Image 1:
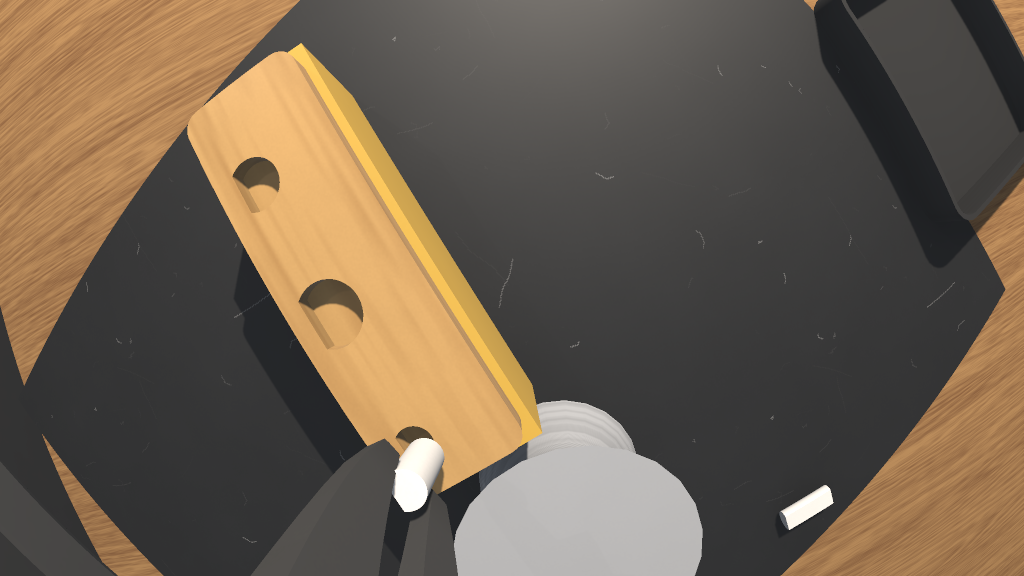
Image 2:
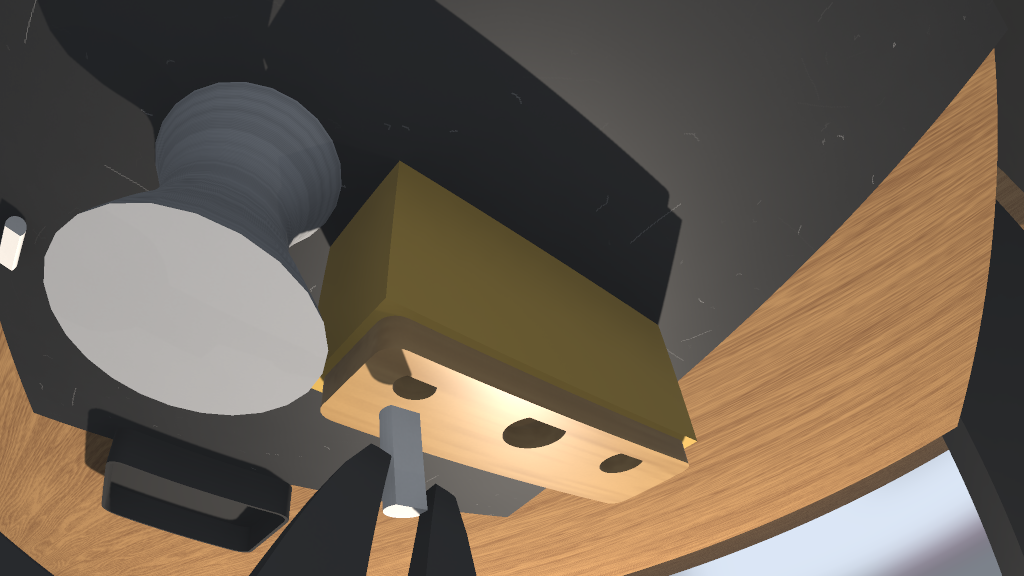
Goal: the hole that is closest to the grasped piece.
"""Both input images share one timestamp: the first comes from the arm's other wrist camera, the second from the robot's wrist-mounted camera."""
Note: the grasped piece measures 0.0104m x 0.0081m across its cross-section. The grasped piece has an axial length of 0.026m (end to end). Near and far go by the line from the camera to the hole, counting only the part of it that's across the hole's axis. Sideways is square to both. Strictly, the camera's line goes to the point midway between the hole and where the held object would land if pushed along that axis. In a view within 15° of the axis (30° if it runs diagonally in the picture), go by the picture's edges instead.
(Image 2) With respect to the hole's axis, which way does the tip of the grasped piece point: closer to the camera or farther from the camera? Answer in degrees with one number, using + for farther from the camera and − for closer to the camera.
-2
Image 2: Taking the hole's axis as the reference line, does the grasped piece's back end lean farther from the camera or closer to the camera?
Farther
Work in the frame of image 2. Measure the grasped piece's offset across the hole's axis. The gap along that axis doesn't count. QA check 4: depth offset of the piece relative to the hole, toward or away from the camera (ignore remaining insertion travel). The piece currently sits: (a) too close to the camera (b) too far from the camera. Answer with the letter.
b
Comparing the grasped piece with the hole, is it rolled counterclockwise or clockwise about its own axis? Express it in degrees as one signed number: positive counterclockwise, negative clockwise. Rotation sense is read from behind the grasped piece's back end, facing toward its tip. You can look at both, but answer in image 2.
0
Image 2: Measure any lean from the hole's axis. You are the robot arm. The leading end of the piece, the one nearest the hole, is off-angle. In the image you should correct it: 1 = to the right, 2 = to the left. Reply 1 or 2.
1
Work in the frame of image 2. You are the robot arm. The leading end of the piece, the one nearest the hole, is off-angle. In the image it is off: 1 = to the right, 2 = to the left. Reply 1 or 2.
2
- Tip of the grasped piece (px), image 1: (425, 456)
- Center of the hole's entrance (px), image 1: (414, 445)
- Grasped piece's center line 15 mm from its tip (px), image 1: (414, 474)
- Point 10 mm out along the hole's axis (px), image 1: (408, 458)
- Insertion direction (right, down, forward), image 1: [-0.01, -0.07, 1.00]
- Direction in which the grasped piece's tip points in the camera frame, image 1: [0.03, -0.01, 1.00]
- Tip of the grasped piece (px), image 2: (399, 414)
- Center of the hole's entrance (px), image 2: (414, 387)
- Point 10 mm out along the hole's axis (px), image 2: (414, 420)
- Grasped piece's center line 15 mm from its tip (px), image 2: (402, 468)
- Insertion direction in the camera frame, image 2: [-0.09, -0.72, 0.69]
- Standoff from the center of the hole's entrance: 7 mm
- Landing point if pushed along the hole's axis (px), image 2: (400, 390)
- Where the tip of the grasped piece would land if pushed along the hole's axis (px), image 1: (428, 447)
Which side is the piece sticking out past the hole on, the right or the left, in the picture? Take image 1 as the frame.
right
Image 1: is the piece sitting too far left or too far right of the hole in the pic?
too far right
